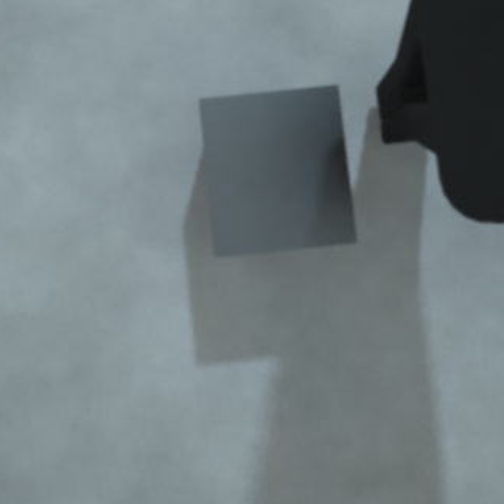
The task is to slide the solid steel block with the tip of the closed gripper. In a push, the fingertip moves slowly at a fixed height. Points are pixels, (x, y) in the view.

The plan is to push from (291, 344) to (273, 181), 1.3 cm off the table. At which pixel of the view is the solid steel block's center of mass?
(274, 176)

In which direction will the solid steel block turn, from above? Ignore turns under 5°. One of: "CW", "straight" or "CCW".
straight
